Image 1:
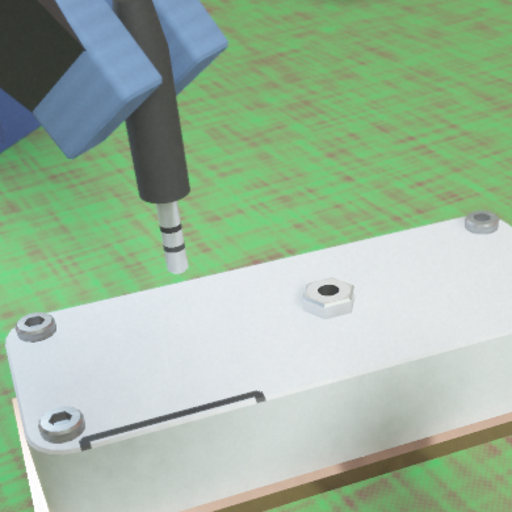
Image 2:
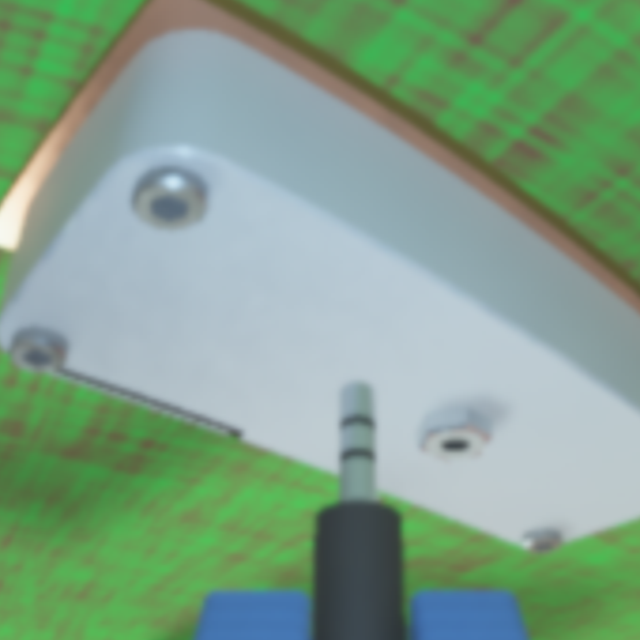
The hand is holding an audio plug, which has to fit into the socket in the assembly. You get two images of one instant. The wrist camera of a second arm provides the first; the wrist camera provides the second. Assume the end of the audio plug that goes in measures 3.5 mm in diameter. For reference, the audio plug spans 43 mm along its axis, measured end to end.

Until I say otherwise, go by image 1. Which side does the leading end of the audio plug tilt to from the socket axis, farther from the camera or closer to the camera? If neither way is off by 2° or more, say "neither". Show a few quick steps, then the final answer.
Leading end at [178, 269]
30 mm back along its center line: [147, 91]
If it were straight, that would be at [149, 91]
The difference has a component of 0.5 px farther from the camera
At about 2.43 px/mm, that's 0.5 / 2.43 = 0.2 mm
Its back end leans asin(0.2 / 30) = 0° that way
=> neither

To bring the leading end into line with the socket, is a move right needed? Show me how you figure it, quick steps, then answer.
Leading end at [178, 269], socket at [328, 290]
Gap along the axis ≈ 5.4 mm
Pushed straight in, it lands at [182, 297]
Its miss has a component of 145.9 px left
Scale that way ≈ 5.9 px/mm
Offset = 145.9 / 5.9 = 24.7 mm
=> Yes
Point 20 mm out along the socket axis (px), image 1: [323, 181]
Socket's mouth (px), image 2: [455, 445]
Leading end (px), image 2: [357, 387]
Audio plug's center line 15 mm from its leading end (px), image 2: [358, 528]
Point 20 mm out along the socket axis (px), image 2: [463, 600]
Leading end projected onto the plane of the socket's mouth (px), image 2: [356, 342]
